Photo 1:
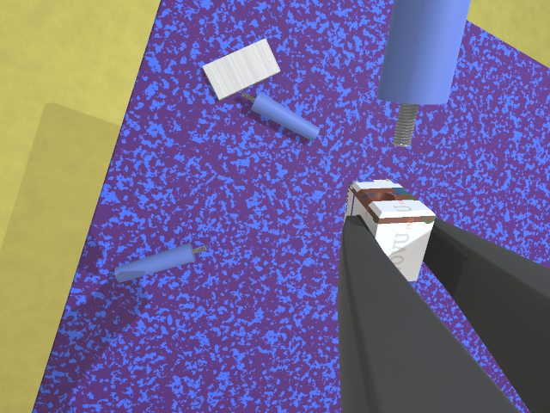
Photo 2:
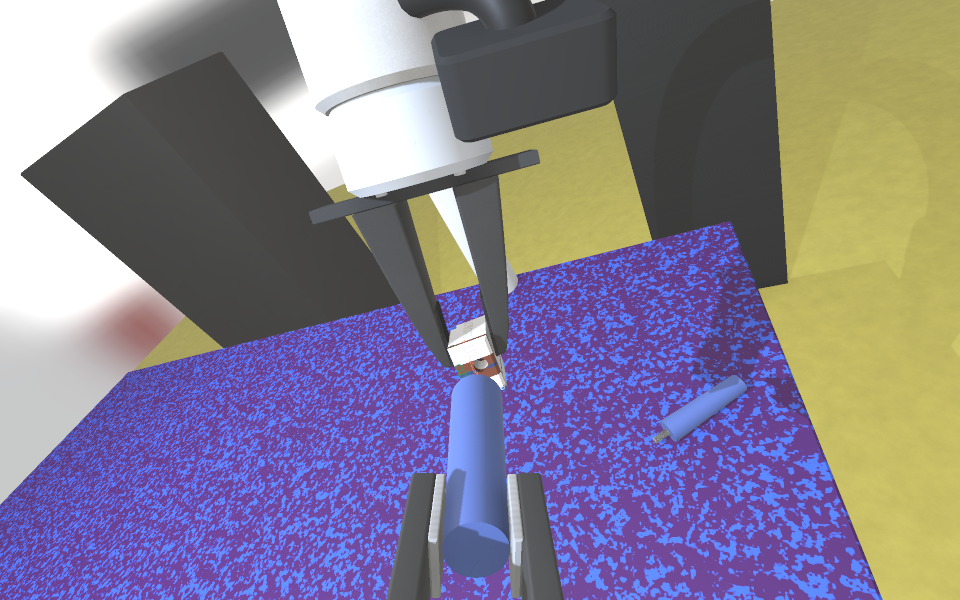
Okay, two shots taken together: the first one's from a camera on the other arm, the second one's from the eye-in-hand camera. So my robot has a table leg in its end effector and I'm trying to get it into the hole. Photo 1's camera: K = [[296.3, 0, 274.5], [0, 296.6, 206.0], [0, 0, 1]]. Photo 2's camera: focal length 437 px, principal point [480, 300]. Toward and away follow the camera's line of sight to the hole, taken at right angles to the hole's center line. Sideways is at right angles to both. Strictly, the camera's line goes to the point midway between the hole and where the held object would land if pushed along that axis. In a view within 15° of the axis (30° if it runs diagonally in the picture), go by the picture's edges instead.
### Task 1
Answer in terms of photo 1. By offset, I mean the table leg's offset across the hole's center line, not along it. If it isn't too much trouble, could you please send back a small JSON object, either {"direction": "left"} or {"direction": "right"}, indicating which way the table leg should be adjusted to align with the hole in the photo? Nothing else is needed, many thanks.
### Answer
{"direction": "left"}
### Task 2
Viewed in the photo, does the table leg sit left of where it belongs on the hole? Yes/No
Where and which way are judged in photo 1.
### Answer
No
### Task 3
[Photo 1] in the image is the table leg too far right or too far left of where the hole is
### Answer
too far right
